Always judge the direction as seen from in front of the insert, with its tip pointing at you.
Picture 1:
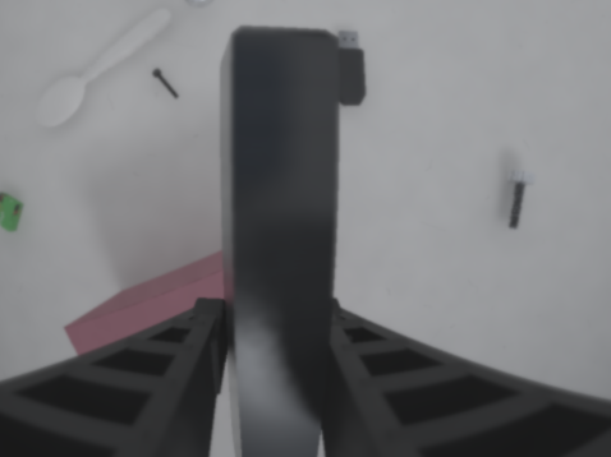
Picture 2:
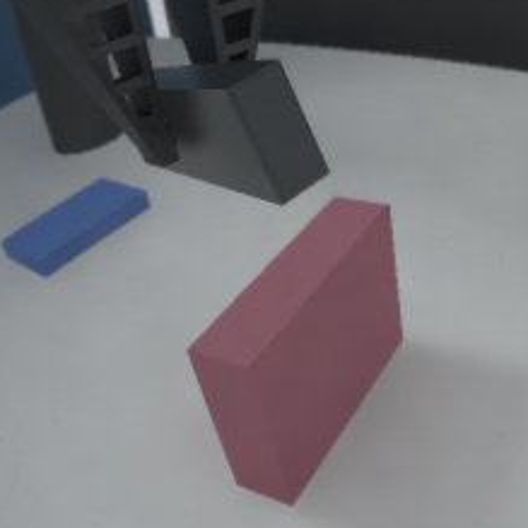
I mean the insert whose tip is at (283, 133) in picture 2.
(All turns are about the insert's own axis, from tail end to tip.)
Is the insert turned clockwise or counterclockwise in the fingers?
counterclockwise
